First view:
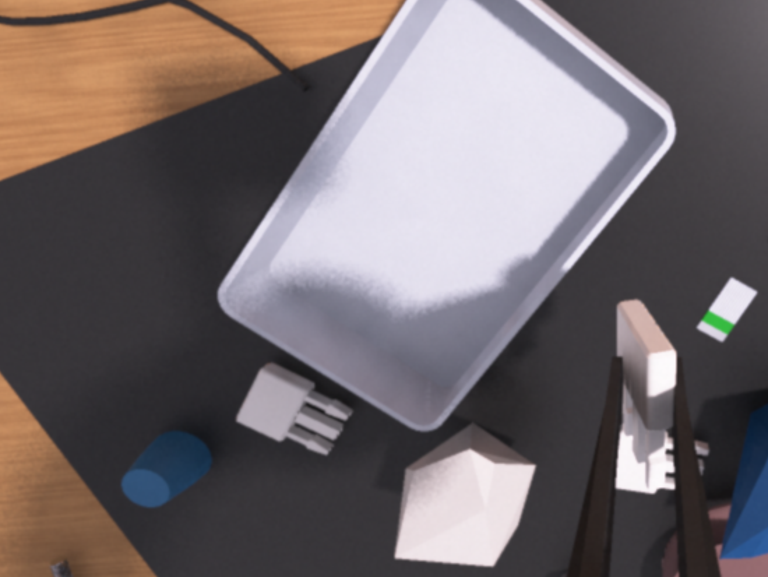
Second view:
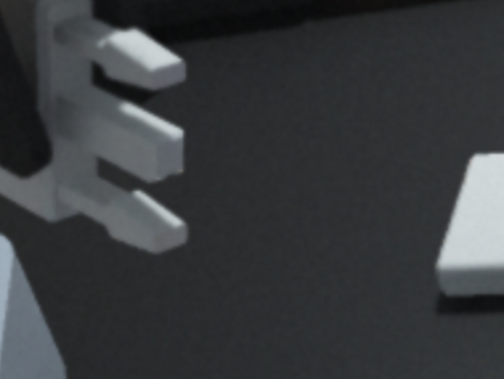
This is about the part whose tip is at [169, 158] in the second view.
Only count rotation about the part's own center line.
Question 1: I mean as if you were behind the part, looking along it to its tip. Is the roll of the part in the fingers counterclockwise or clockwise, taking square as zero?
Counterclockwise
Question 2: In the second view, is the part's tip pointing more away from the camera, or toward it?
Toward
